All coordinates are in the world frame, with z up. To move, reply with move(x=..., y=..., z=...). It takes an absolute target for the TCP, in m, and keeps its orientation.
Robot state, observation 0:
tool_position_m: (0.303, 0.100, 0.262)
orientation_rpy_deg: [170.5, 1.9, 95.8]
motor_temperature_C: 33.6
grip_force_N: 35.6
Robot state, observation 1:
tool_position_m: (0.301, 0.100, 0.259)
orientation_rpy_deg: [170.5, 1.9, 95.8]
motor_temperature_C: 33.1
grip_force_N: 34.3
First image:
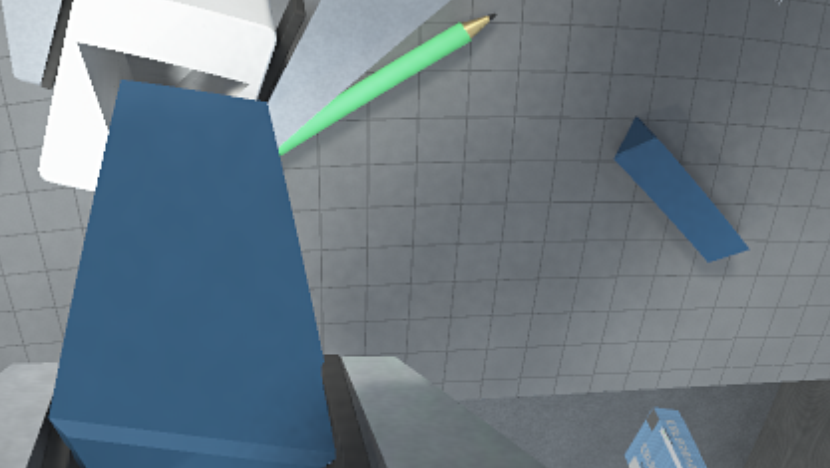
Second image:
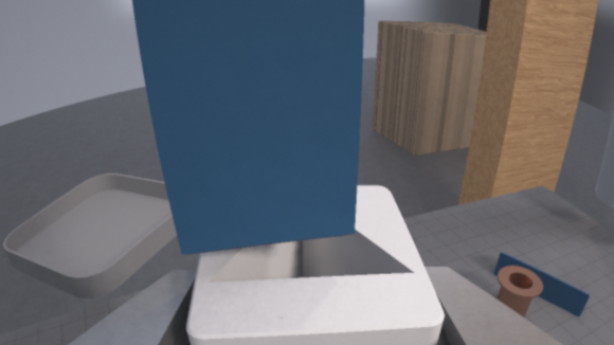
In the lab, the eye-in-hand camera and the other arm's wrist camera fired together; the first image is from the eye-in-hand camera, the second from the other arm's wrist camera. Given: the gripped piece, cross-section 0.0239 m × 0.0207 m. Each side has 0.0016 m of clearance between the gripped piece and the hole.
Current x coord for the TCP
0.301

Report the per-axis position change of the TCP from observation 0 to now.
(-0.002, 0.000, -0.003)
